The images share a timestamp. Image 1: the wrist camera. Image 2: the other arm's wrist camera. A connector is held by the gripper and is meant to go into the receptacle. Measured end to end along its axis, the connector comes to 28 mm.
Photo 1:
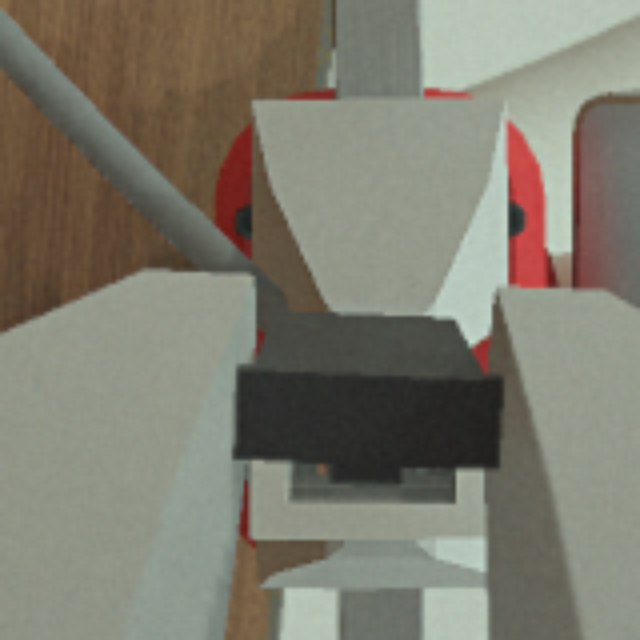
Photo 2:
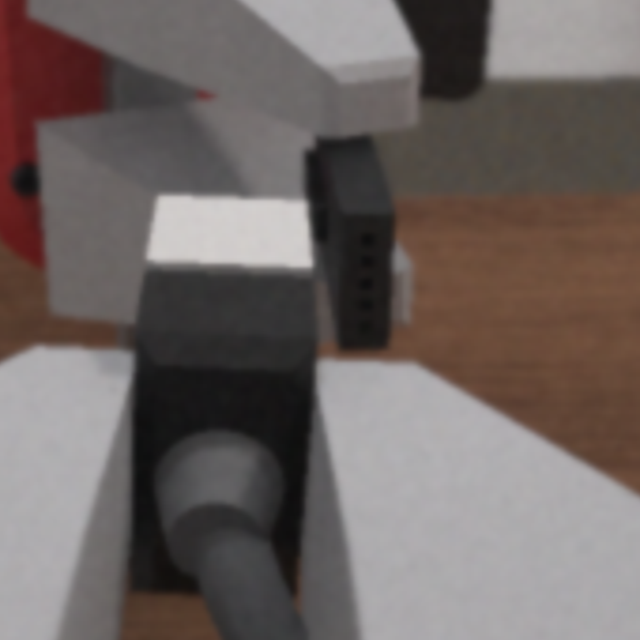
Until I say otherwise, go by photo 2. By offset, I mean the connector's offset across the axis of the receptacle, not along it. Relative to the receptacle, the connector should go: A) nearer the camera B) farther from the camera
A

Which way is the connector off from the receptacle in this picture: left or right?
right
